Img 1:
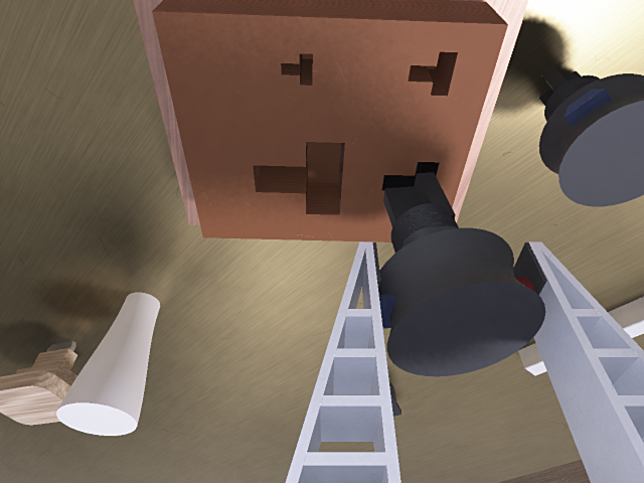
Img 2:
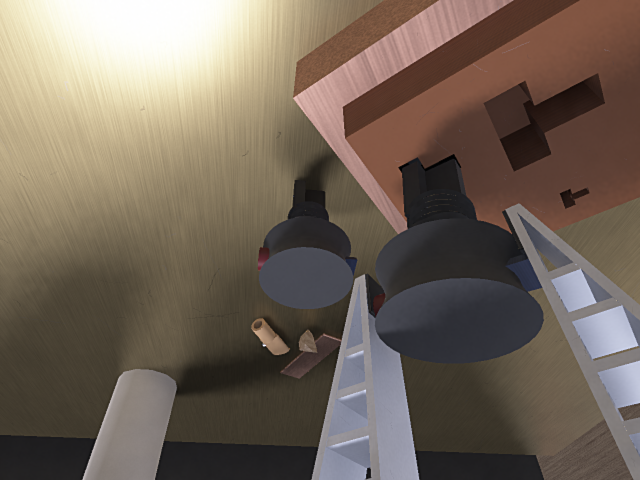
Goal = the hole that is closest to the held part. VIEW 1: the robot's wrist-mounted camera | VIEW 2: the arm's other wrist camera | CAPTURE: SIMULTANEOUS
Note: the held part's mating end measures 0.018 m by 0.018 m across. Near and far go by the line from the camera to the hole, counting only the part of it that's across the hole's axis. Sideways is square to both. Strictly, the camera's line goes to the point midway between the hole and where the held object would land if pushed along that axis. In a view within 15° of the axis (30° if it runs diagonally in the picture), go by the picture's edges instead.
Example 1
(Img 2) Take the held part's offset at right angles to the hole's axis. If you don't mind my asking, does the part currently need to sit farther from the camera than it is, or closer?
farther
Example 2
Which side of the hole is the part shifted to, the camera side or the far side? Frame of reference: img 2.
The camera side, 2 mm.
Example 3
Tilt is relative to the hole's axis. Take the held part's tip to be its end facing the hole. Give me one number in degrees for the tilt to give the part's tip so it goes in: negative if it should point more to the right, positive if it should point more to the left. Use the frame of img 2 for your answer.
+6°
